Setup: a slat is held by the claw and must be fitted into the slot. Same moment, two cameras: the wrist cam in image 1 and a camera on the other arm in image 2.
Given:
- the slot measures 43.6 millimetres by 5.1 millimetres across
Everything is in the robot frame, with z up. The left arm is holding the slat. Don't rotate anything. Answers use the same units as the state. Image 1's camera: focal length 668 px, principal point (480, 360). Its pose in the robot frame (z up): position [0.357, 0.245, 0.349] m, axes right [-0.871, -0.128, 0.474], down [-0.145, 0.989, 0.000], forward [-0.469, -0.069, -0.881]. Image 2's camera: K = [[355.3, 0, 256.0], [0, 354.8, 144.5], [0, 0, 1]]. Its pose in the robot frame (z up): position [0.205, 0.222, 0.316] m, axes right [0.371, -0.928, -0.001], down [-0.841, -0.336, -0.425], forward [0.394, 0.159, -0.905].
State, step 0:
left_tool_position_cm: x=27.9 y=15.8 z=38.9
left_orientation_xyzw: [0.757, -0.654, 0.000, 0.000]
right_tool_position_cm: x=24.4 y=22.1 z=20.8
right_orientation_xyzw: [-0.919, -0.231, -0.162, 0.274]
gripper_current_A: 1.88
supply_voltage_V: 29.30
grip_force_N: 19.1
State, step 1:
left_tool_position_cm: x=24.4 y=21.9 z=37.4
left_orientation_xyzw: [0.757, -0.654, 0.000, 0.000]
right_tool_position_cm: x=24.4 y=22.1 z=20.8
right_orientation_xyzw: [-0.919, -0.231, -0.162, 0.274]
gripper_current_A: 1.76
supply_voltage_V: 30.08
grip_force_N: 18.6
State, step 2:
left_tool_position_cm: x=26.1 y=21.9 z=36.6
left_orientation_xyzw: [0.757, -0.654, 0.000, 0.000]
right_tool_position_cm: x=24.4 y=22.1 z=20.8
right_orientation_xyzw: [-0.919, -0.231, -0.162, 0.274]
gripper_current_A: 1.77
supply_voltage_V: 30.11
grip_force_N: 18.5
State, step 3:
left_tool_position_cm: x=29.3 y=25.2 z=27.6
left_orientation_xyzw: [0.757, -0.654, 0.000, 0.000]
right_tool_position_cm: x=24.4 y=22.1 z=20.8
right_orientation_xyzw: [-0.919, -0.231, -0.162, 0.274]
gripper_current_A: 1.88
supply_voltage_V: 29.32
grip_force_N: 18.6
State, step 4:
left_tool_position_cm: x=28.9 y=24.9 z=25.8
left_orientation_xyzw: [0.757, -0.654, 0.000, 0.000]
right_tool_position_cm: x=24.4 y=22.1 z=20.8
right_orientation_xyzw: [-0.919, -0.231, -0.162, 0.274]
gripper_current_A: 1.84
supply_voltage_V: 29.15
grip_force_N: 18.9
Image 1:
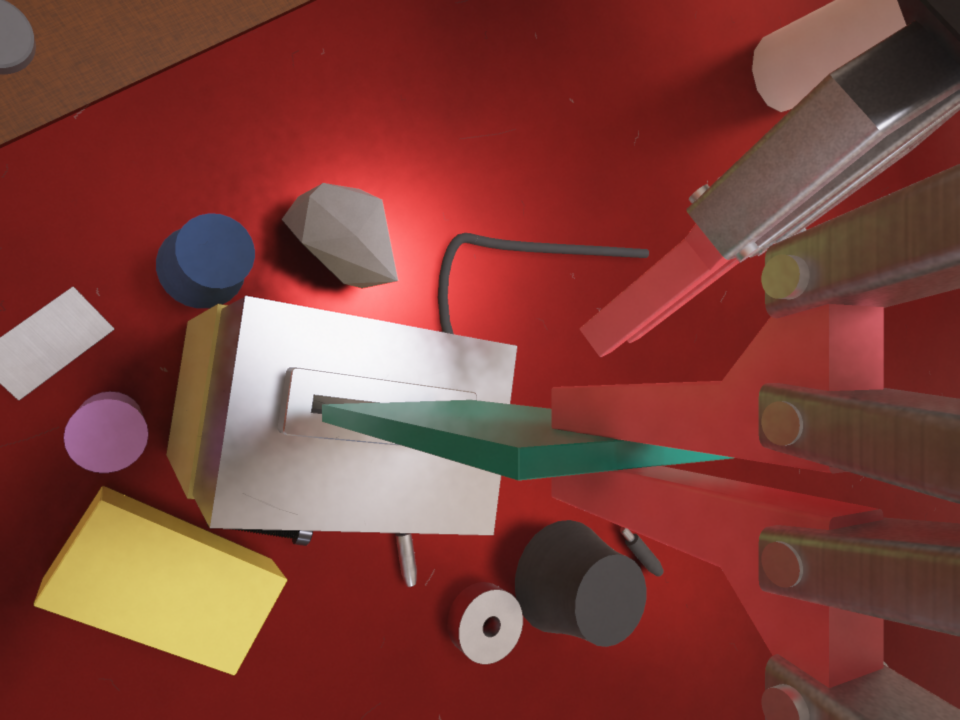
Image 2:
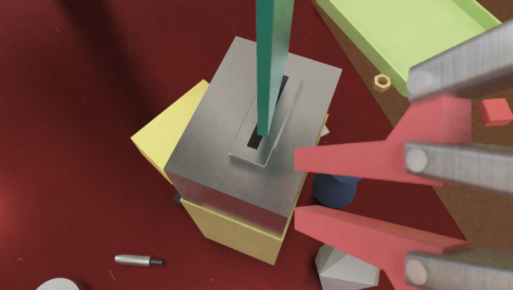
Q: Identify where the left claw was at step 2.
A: x=26.1 y=21.9 z=36.6

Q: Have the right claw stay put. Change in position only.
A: x=0.0 y=0.0 z=0.0

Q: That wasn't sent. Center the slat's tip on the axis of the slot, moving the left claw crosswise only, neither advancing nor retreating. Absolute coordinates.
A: x=28.8 y=25.0 z=25.8
